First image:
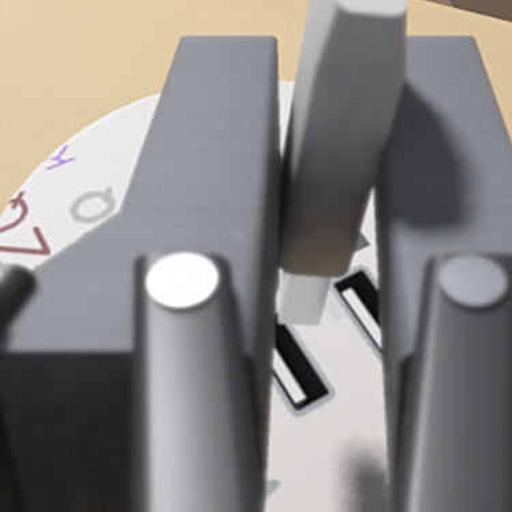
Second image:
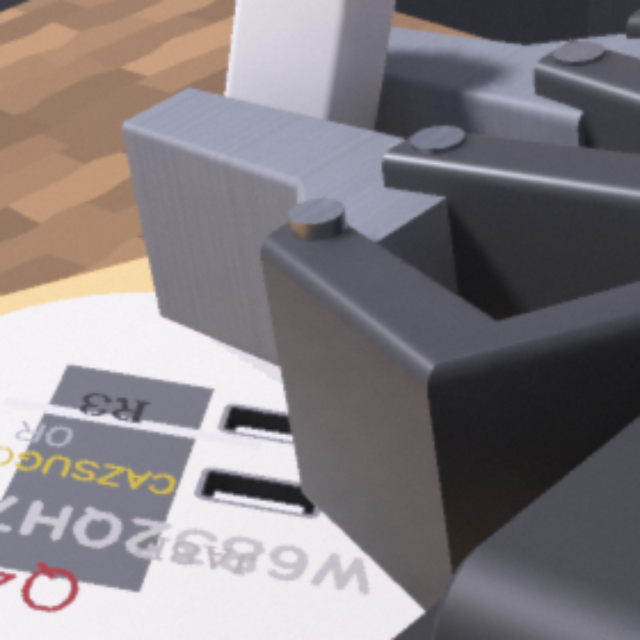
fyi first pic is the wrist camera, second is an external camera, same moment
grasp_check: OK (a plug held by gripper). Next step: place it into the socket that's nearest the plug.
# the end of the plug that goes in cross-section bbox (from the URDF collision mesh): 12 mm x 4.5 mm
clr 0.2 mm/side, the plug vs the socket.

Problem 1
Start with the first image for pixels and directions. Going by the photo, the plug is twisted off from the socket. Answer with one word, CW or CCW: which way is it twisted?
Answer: CW

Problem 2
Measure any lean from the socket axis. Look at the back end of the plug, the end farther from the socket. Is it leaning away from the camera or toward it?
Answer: Toward it

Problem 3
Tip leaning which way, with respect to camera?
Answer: Away from the camera.

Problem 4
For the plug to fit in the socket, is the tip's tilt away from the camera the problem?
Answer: Yes

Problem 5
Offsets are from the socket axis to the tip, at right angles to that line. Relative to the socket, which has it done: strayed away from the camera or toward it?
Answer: away

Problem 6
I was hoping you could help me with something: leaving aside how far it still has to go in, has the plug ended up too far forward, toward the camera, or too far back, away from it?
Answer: back

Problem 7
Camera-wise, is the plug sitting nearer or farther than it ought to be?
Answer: farther
